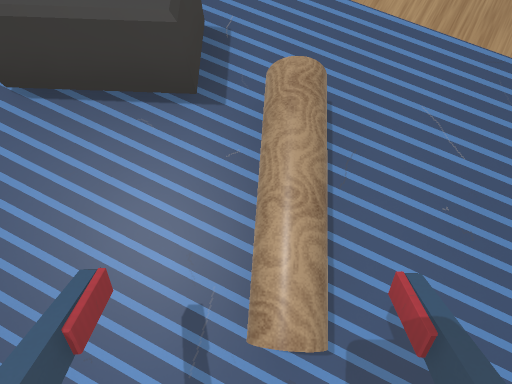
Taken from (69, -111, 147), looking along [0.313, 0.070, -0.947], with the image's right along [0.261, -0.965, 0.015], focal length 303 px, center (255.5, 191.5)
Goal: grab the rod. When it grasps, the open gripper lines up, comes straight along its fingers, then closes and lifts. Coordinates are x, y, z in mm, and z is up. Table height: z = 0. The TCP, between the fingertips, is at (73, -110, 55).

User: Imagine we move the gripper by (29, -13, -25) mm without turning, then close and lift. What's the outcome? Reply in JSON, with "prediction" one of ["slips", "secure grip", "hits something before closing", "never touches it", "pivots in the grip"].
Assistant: {"prediction": "slips"}

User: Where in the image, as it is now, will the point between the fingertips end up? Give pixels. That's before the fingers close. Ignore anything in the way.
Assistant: (301, 218)

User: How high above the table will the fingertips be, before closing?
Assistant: 30 mm
